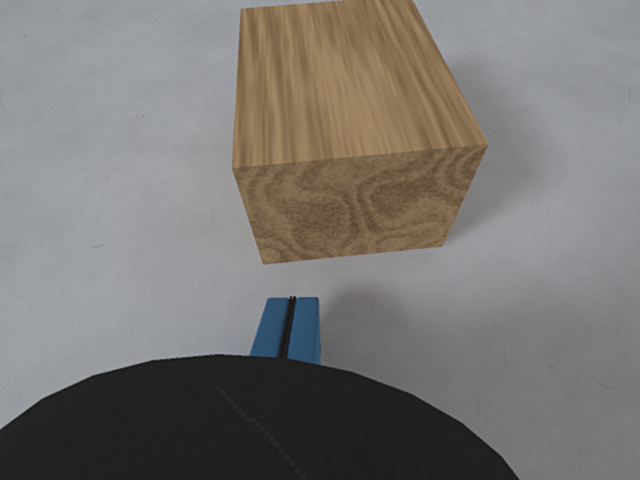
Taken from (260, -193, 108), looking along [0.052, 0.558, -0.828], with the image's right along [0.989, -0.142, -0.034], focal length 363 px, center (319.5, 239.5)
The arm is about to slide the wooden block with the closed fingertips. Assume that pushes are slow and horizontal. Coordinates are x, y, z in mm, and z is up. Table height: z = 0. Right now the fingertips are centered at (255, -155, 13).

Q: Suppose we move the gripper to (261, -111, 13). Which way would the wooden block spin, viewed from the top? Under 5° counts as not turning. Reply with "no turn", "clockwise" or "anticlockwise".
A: clockwise
